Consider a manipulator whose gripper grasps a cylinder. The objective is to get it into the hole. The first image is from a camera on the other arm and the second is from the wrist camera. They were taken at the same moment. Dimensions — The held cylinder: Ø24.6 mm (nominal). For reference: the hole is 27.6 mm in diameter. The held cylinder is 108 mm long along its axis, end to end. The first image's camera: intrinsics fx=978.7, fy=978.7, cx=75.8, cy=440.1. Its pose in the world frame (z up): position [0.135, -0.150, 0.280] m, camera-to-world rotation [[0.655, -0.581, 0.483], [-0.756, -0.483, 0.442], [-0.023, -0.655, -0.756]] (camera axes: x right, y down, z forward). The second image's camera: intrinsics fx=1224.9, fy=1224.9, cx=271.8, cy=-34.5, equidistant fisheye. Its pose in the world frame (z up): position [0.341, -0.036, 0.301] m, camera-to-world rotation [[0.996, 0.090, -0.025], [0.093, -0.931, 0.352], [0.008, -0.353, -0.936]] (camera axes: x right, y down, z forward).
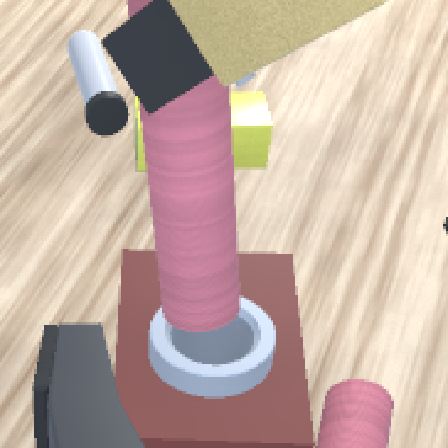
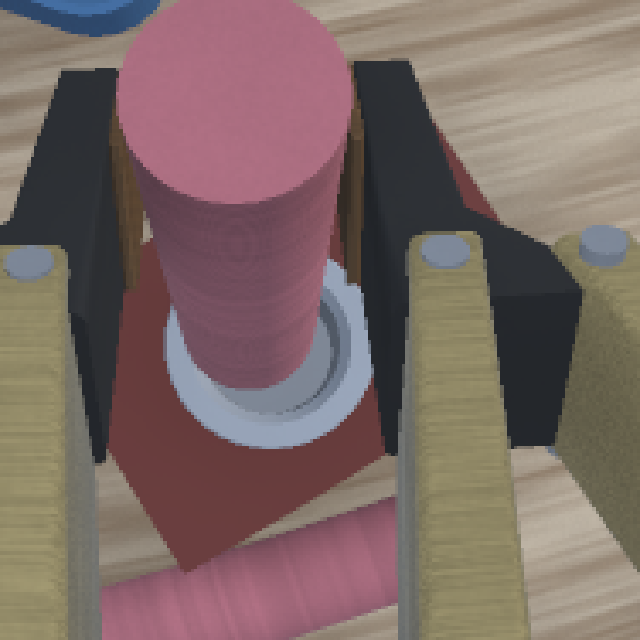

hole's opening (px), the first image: (212, 331)
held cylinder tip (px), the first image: (201, 307)
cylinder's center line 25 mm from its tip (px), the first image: (195, 241)
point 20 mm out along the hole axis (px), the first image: (217, 284)
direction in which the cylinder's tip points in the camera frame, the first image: [0.15, 0.71, 0.69]
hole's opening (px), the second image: (270, 344)
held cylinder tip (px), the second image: (248, 326)
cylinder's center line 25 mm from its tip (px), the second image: (246, 293)
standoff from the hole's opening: 11.9 mm
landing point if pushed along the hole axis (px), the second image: (249, 330)
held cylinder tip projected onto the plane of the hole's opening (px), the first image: (198, 335)
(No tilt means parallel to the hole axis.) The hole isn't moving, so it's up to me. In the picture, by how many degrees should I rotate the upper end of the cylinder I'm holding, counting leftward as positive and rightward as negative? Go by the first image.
-8.2°
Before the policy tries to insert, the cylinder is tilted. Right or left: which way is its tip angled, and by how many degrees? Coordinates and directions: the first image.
Right, 8.2 degrees
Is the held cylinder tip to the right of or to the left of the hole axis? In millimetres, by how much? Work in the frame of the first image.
left, 4.4 mm
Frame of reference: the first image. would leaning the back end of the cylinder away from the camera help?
no
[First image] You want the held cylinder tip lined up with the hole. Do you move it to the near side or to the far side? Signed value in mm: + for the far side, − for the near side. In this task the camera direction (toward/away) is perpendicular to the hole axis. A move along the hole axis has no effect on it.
2.5
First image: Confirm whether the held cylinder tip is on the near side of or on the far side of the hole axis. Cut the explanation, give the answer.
near side
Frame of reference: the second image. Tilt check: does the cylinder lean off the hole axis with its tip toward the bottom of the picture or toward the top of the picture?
down
